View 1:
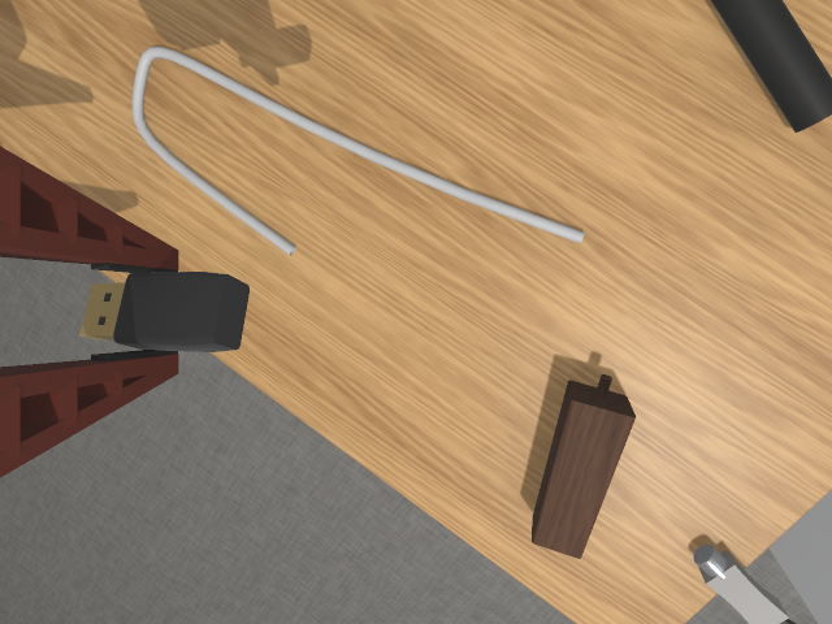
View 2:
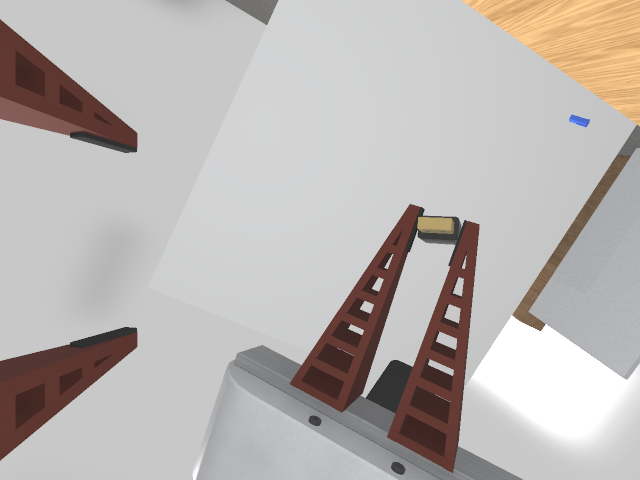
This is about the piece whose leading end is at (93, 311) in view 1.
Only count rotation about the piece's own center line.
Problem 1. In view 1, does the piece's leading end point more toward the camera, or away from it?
Away
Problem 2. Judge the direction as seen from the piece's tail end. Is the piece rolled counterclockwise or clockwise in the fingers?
Clockwise
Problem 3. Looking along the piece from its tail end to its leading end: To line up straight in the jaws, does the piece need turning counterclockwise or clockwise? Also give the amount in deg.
15° counterclockwise
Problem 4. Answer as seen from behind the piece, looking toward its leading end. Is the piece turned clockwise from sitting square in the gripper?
Yes
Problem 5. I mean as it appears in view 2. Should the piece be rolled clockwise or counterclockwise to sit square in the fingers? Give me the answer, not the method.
Clockwise
